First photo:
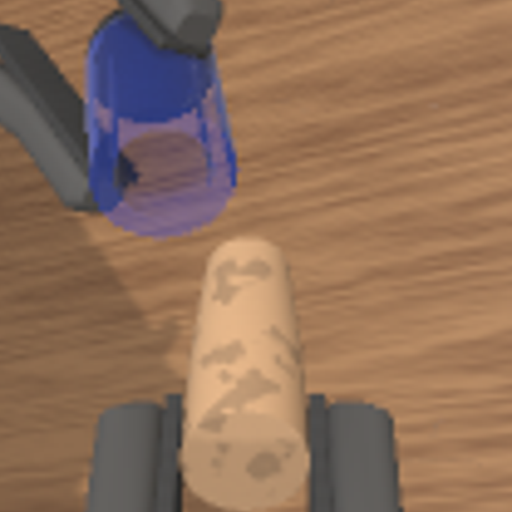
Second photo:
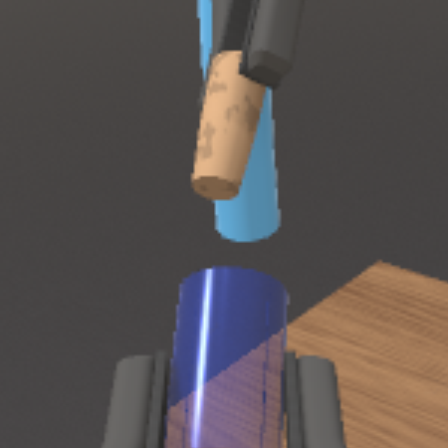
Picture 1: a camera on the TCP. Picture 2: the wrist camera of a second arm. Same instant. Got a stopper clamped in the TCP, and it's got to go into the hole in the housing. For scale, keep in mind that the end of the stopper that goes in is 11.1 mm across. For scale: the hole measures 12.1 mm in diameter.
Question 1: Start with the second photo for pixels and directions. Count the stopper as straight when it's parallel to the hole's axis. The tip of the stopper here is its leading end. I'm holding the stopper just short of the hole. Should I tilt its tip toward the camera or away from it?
Toward the camera.
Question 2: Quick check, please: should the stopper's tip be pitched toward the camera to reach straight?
Yes
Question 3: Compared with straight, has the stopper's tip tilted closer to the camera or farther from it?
Farther from the camera.
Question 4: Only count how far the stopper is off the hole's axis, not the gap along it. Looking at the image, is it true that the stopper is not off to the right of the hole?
Yes
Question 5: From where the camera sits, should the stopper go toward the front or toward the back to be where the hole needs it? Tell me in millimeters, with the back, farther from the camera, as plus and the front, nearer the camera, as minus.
-6.1 mm
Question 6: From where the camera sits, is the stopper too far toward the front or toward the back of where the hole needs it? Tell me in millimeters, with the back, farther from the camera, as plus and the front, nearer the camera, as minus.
+6.1 mm
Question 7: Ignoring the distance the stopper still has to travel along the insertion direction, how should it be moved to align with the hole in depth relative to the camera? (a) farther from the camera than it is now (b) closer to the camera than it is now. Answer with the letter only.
b
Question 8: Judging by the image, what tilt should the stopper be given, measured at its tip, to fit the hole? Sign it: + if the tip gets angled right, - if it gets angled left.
6°
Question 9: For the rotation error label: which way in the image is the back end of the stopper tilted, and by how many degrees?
Right, 6°
